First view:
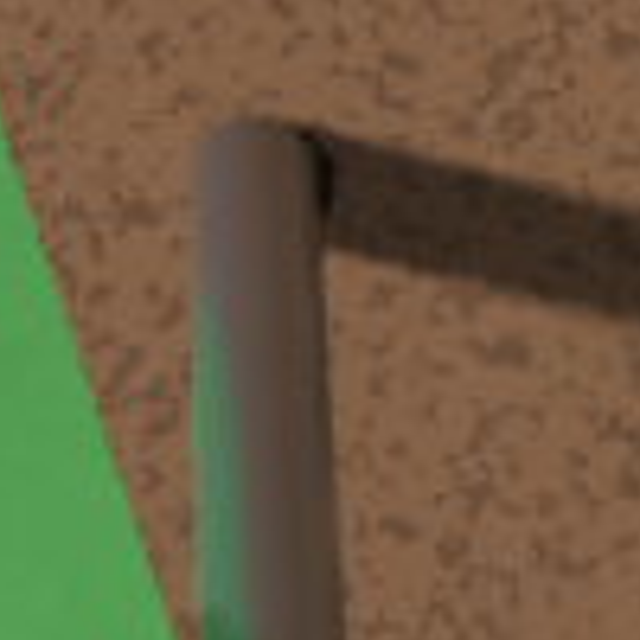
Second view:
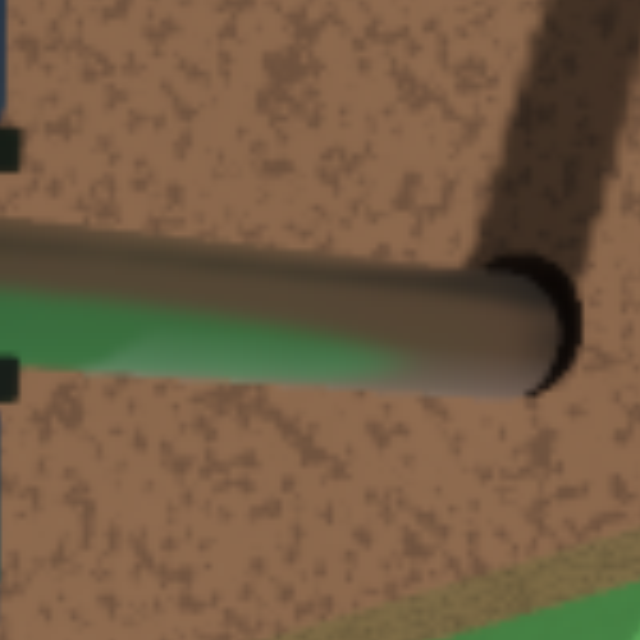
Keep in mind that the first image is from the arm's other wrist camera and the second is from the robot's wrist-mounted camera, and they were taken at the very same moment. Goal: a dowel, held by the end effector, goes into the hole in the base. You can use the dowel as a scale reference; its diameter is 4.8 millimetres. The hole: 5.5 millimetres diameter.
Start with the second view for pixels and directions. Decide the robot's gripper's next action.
Shift the dowel 1 mm toward the viewer. Then guide it straight in.
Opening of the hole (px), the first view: (263, 184)
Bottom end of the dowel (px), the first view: (251, 173)
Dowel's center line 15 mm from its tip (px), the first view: (261, 389)
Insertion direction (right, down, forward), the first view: [-0.08, -0.30, 0.95]
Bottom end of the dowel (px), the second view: (502, 336)
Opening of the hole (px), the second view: (518, 325)
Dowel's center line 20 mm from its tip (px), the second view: (221, 311)
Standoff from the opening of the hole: 0 mm
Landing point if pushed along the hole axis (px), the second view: (504, 336)
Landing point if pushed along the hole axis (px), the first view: (251, 171)
